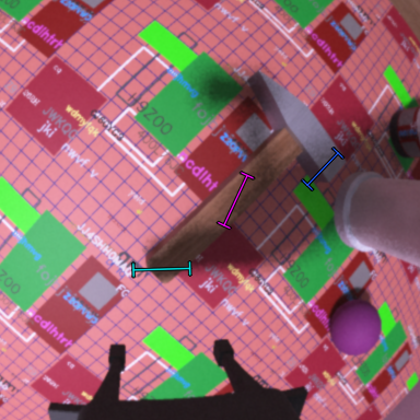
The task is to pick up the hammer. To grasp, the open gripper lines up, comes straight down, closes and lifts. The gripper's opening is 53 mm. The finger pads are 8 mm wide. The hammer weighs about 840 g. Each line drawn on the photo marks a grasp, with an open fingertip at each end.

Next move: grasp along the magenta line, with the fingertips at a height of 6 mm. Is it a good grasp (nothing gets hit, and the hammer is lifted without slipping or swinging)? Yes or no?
No
